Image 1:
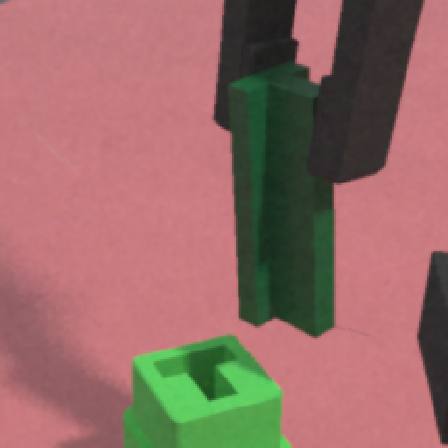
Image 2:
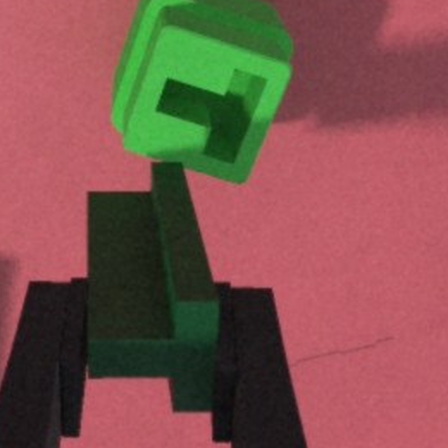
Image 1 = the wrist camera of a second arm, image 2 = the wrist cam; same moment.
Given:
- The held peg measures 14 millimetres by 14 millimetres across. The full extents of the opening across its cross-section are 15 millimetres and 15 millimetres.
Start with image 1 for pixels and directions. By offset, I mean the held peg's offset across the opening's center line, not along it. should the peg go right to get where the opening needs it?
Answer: no
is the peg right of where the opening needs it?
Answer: yes
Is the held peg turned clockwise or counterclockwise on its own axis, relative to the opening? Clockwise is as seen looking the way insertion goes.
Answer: counterclockwise
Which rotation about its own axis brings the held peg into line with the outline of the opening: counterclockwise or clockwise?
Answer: clockwise
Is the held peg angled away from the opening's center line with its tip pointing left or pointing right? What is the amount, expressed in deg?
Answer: right, 3.5 degrees
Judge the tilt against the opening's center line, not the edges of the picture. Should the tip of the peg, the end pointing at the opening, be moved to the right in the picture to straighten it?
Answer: No
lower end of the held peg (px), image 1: [295, 317]
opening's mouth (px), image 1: [205, 374]
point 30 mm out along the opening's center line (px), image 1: [207, 229]
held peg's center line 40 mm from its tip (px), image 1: [291, 106]
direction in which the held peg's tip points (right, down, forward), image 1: [0.07, 0.89, 0.45]
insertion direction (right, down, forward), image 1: [0.01, 0.89, 0.45]
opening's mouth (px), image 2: [206, 108]
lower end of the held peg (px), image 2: [133, 206]
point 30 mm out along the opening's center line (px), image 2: [222, 185]
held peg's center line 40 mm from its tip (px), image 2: [149, 339]
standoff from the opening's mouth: 13.1 mm
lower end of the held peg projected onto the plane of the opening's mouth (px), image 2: [133, 172]
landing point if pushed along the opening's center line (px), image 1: [292, 379]
